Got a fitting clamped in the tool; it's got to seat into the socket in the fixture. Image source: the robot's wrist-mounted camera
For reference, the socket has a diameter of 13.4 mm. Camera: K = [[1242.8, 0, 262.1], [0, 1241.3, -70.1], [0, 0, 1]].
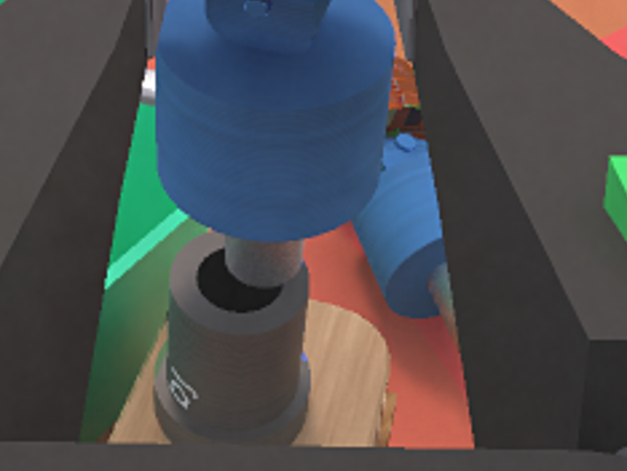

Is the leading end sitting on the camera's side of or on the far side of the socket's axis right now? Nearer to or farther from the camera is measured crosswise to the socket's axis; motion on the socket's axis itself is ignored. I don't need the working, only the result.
Far side
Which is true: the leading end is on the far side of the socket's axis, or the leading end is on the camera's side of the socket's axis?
Far side
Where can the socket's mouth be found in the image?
(239, 278)
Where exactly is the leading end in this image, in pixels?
(263, 259)
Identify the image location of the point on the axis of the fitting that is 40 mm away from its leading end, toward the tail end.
(274, 56)
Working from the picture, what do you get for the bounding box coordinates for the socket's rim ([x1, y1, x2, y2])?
[196, 245, 283, 312]
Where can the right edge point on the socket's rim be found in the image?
(283, 282)
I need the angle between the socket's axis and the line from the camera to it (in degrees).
43 degrees
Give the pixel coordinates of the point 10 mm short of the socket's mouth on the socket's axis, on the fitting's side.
(243, 231)
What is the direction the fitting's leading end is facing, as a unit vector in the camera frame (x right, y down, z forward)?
[-0.04, 0.84, 0.54]
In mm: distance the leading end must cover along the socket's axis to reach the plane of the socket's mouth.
0 mm
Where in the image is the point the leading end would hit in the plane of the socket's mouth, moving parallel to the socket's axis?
(263, 261)
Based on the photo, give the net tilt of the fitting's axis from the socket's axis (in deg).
2 degrees
